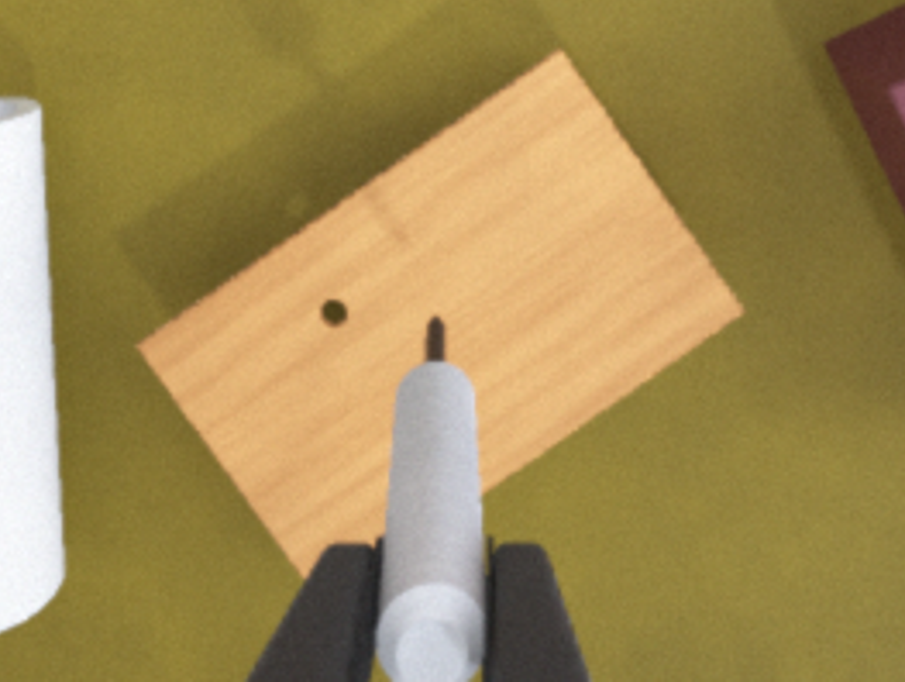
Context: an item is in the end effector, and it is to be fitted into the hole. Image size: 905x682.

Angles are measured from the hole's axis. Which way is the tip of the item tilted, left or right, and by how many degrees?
Left, 4 degrees

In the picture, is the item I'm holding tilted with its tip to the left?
Yes

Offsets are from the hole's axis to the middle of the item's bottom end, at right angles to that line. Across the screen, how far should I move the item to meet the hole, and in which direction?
16 mm to the left

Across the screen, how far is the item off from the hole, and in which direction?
16 mm to the right

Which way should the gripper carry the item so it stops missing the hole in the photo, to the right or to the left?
It should carry it to the left.

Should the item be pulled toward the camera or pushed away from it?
pushed

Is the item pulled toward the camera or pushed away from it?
pulled

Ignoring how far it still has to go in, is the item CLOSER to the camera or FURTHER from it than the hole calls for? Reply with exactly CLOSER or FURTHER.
CLOSER
